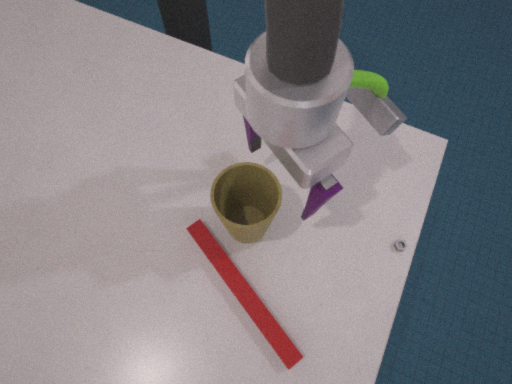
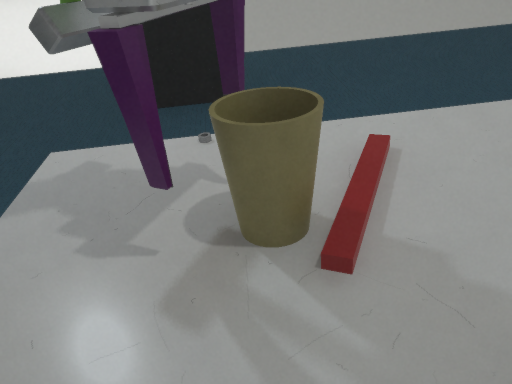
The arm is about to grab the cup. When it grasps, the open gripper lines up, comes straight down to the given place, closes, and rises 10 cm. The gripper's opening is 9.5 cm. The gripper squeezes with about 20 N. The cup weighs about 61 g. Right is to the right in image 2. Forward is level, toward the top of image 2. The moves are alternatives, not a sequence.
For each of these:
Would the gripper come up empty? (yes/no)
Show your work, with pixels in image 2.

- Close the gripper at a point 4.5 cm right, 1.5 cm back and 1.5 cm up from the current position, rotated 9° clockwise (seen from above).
Open fingertips: [221, 166] and [301, 112]
Their height above the table: 7.1 cm
Way in: clear.
The fingers overlap it by 2.2 cm from their tips.
Width at the pads: 7.1 cm
Once gripped, the pads press on it head-on.
Weight: about 61 g
Center of mass: [270, 172], 0.2 cm horizontally from the middle of where it's gripped
The pads can hold that.
Answer: no

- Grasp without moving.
Open fingertips: [164, 185] and [234, 128]
Their height above the table: 5.6 cm
Way in: clear.
Between the pads: nothing. They close 0.6 cm to the side of it.
Answer: yes

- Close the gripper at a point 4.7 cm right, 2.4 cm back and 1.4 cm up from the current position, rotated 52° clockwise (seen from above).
Open fingertips: [196, 156] and [340, 131]
Their height above the table: 7.0 cm
Way in: clear.
The fingers overlap it by 2.3 cm from their tips.
Width at the pads: 7.0 cm
Once gripped, the pads press on it head-on.
Weight: about 61 g
Center of mass: [270, 172], 0.8 cm horizontally from the middle of where it's gripped
The pads can hold that.
Answer: no
